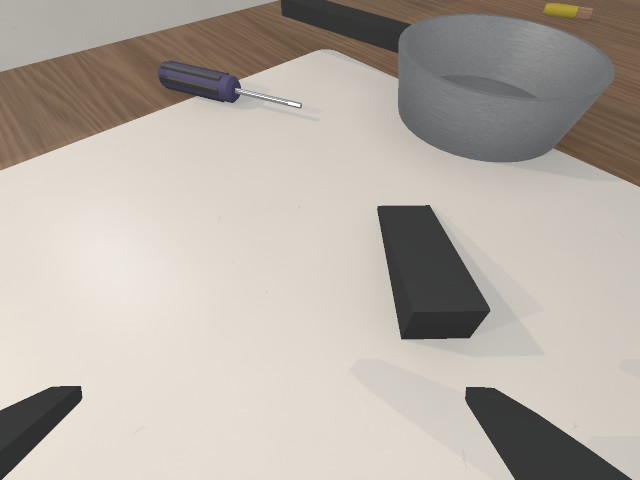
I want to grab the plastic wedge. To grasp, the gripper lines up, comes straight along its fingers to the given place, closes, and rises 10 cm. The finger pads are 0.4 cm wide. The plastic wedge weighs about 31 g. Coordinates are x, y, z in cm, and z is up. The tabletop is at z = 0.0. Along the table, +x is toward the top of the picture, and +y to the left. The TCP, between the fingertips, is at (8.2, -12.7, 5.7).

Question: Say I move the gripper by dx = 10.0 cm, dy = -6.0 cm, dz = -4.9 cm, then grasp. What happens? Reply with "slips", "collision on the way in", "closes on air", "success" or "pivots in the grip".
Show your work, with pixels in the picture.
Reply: Open fingertips: (322, 226) and (499, 227)
Their height above the table: 0.8 cm
Way in: clear.
The fingers overlap it by 0.7 cm from their tips.
Width at the pads: 3.0 cm
Once gripped, the pads press on it head-on.
Weight: about 31 g
Center of mass: (425, 272)
The pads can hold that.
Answer: success

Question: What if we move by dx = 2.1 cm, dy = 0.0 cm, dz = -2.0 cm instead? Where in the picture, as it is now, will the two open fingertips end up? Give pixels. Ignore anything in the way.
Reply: (139, 345) and (429, 346)

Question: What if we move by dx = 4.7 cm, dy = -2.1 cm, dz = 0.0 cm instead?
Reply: (206, 243) and (489, 245)
